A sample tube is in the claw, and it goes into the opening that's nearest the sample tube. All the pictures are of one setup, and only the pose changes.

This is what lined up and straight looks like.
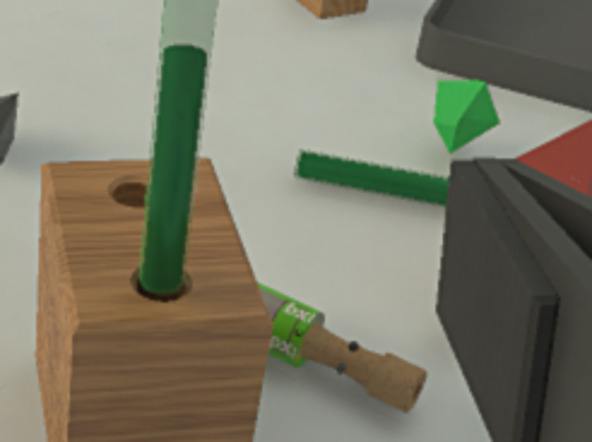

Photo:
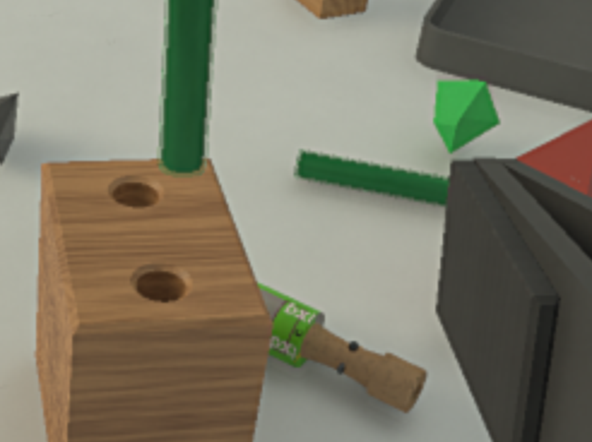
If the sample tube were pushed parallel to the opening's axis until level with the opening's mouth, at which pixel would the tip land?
(169, 280)

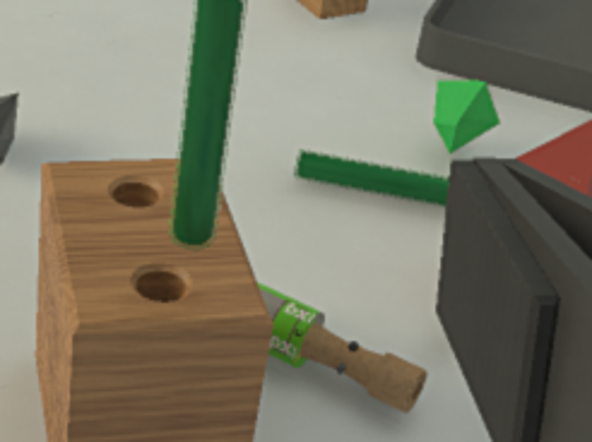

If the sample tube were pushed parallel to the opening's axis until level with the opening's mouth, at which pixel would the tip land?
(187, 278)

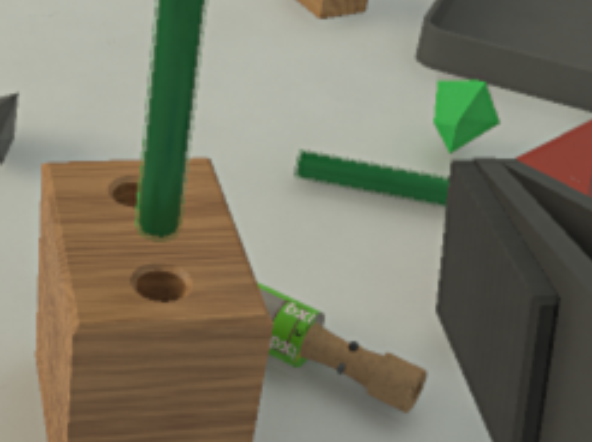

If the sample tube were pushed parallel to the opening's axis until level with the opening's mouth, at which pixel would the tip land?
(154, 269)

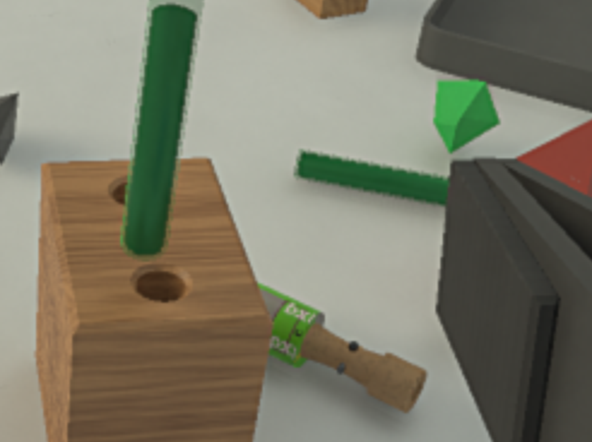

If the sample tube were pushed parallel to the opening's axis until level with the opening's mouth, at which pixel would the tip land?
(140, 283)

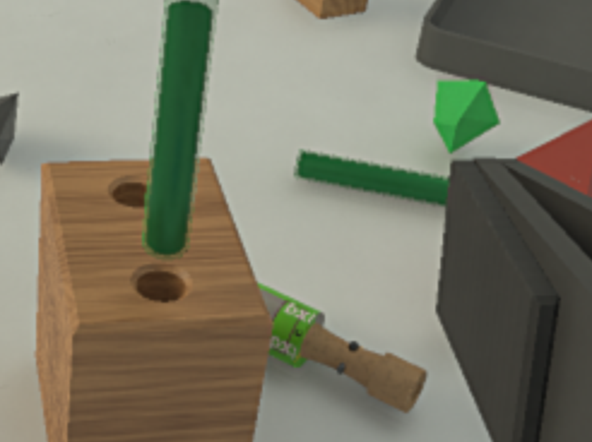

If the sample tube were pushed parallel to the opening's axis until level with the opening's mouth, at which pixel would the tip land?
(161, 283)
